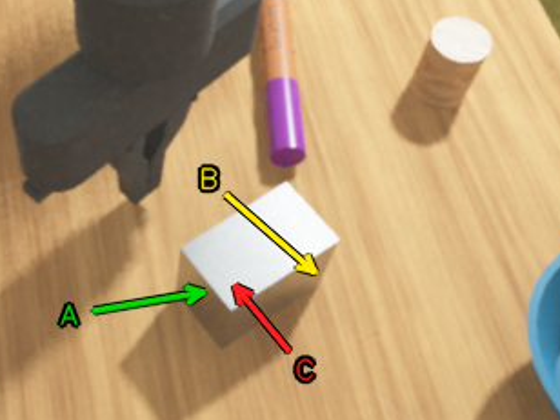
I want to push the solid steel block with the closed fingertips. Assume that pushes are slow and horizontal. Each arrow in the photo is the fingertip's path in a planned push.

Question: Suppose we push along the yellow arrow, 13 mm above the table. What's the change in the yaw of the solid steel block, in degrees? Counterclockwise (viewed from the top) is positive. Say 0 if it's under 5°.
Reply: -53
